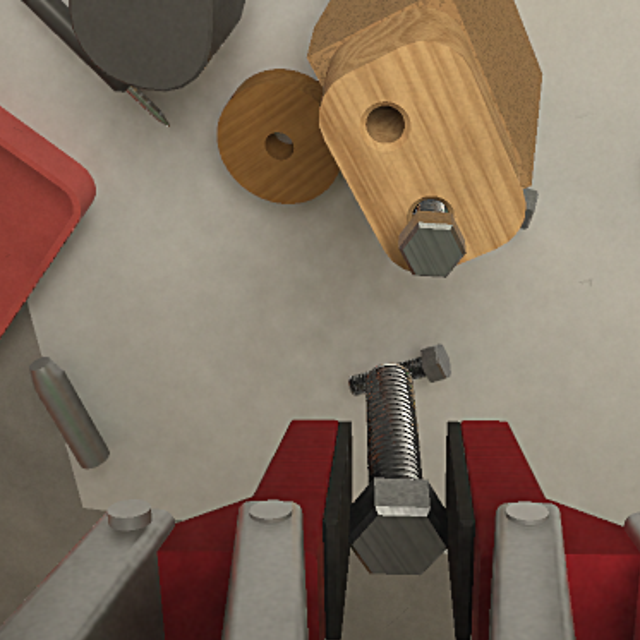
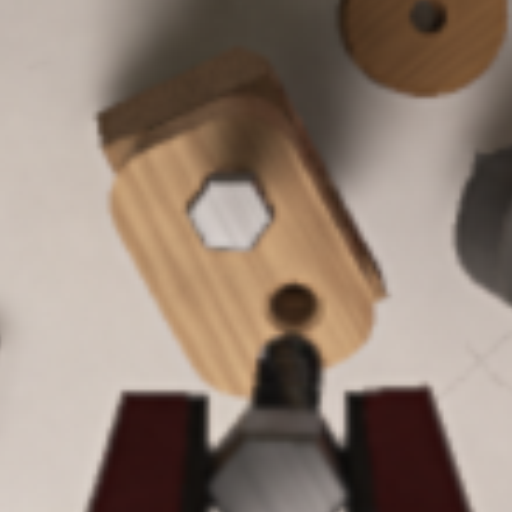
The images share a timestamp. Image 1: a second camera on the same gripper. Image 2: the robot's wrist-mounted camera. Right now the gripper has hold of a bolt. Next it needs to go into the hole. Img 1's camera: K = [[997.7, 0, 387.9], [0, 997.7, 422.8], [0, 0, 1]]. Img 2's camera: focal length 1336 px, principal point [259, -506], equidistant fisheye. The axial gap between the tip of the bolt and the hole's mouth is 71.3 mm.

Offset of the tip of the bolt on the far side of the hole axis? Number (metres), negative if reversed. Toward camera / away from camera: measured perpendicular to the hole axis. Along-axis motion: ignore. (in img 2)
-0.016

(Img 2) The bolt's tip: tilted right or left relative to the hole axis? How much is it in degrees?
Right, 3°

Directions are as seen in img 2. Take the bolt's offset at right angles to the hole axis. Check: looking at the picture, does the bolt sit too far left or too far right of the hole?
Too far left
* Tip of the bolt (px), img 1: [389, 381]
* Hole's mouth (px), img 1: [385, 127]
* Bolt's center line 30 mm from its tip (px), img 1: [396, 504]
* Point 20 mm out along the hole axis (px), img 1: [383, 164]
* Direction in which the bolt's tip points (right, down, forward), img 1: [-0.03, -0.61, 0.79]
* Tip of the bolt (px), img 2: [289, 361]
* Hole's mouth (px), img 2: [294, 306]
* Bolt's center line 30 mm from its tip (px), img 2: [280, 459]
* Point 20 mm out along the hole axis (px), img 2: [296, 343]
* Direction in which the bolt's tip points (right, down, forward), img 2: [0.05, 0.29, 0.95]
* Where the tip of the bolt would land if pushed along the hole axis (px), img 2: [283, 222]
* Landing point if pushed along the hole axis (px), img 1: [392, 196]
